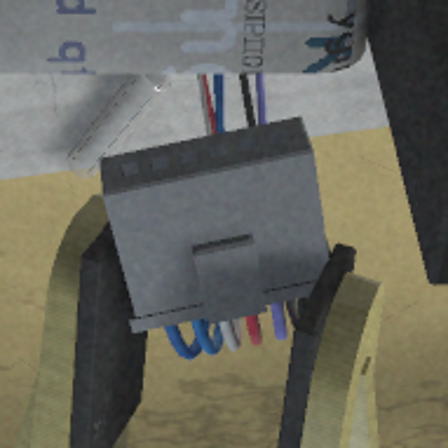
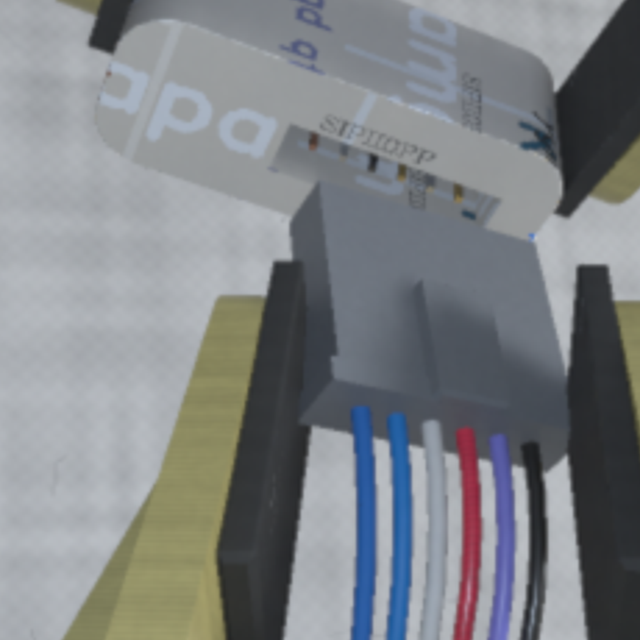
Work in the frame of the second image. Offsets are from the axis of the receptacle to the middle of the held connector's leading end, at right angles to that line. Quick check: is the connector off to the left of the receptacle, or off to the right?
It's off to the right.
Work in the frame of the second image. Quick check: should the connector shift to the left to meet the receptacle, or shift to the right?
It should shift to the left.
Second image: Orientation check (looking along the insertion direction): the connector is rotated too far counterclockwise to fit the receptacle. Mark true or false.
False
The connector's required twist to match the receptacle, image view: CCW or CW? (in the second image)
CCW
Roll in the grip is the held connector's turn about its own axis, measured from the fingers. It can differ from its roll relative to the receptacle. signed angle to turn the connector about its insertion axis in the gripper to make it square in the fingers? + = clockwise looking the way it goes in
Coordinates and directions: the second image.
-30°
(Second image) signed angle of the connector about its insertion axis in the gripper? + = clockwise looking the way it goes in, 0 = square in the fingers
+30°
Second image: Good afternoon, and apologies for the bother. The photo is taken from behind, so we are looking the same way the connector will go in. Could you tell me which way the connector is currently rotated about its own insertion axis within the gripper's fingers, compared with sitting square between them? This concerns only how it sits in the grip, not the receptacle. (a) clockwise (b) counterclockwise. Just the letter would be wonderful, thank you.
a
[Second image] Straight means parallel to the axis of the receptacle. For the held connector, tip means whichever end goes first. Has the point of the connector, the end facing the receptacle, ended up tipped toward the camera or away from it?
Toward the camera
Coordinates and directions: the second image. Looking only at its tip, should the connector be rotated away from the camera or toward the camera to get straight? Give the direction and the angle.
Away from the camera, 6°
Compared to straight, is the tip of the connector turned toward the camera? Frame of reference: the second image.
Yes
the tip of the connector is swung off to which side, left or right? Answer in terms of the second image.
left
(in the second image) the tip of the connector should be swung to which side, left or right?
right
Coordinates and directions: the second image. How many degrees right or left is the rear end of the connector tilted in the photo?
9° right.
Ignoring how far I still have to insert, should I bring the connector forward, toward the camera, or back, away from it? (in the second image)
I should bring it back.
